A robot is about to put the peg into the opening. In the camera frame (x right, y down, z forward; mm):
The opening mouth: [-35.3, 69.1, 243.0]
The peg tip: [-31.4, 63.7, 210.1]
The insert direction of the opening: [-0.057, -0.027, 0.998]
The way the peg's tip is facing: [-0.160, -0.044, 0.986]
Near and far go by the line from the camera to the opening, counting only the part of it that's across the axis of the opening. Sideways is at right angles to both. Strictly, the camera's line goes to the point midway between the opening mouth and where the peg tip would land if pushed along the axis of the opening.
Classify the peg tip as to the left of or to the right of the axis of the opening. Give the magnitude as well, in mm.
Right, 0.3 mm

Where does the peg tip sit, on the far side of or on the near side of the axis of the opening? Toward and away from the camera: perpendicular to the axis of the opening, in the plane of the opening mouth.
Near side

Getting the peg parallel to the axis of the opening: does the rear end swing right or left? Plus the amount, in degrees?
Left, 6 degrees
